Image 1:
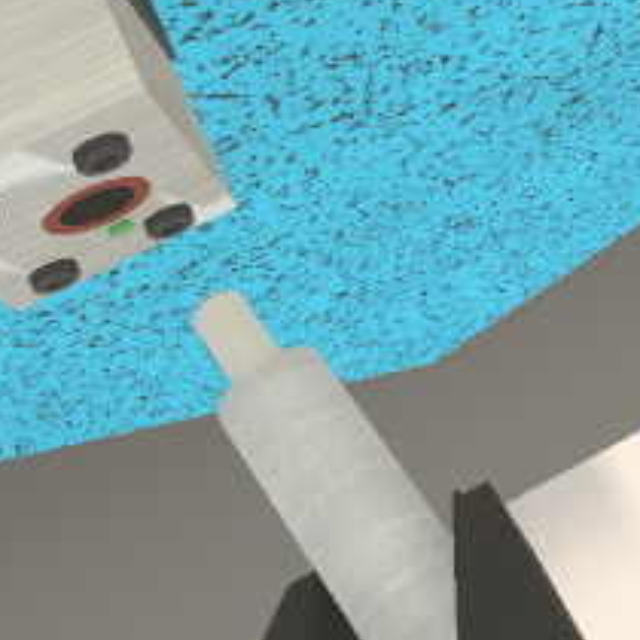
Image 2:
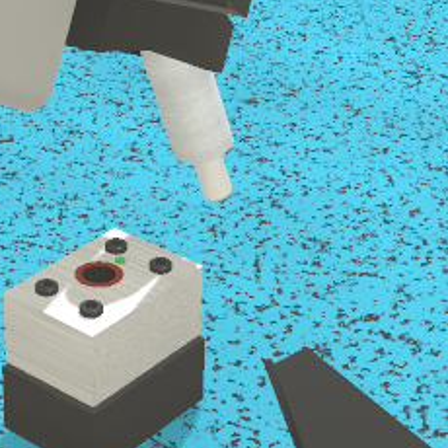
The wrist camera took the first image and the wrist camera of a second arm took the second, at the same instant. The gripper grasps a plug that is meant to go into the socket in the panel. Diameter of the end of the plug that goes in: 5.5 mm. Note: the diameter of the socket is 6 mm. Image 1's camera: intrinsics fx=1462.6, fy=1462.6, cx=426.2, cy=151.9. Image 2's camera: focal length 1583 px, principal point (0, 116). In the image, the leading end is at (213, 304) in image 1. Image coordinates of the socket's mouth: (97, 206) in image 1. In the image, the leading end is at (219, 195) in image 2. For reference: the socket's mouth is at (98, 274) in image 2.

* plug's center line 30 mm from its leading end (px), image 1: (379, 548)
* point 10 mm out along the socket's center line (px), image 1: (146, 323)
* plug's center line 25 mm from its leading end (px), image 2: (183, 83)
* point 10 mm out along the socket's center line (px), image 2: (98, 224)
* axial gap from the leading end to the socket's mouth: 0.7 mm
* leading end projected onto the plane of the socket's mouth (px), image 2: (219, 198)
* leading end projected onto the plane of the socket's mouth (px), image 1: (210, 297)

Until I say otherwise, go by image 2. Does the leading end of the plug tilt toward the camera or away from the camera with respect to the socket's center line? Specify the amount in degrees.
away, 3°

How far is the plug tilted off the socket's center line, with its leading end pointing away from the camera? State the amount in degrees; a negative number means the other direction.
3

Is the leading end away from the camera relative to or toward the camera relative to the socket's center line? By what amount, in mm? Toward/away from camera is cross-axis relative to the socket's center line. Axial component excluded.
away, 28.1 mm

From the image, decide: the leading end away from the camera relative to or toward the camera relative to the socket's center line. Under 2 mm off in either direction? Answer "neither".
away

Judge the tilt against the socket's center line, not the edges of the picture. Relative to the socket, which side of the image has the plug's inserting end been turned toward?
Right

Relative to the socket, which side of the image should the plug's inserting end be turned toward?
Left

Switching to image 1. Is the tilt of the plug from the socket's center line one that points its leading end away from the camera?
yes

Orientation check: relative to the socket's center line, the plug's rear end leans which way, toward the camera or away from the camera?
toward

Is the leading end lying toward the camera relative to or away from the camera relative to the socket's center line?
away

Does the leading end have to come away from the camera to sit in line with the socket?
no

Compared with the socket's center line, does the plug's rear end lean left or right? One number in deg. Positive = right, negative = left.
9

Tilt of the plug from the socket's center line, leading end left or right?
left
